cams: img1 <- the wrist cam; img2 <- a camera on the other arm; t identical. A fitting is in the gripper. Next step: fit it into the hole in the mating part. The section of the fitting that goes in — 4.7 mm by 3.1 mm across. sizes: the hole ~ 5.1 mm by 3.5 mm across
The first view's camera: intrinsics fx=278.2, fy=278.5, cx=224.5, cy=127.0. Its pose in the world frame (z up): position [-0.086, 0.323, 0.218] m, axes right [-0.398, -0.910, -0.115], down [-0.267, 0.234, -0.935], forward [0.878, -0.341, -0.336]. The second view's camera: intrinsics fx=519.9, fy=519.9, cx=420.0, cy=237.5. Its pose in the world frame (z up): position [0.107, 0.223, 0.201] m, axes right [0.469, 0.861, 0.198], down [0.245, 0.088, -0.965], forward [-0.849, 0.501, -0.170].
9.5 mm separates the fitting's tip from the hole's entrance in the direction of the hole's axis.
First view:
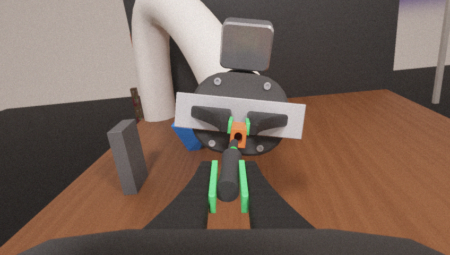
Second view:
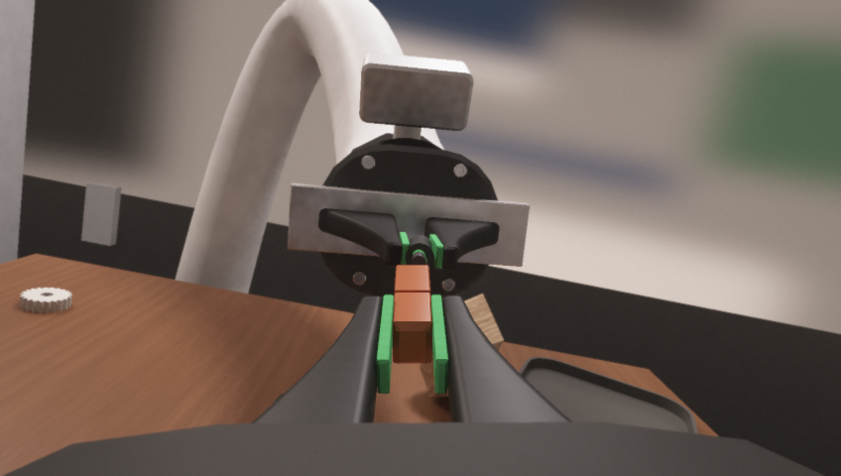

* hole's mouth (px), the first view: [238, 138]
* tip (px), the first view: [233, 143]
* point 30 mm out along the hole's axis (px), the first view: [237, 156]
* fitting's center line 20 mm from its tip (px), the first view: [229, 171]
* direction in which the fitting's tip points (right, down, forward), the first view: [0.09, -0.41, 0.91]
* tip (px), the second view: [419, 265]
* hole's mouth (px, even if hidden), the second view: [412, 282]
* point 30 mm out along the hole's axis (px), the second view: [412, 231]
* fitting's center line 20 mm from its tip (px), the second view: [419, 253]
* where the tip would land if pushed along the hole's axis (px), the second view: [420, 283]
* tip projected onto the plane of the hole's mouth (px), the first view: [234, 139]
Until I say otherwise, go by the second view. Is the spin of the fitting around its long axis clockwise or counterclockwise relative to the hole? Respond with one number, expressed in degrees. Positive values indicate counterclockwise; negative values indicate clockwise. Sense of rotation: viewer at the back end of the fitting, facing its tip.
-22
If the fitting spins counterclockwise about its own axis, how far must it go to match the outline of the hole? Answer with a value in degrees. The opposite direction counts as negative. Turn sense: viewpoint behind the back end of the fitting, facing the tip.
22
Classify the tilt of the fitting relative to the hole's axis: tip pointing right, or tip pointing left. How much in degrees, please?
1 deg left
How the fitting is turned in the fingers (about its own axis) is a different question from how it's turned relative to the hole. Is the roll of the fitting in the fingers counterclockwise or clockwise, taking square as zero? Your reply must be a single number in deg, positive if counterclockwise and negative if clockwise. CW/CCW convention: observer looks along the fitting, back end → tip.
-27
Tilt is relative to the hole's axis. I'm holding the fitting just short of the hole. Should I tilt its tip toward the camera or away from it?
Away from the camera.
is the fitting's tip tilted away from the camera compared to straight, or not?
no
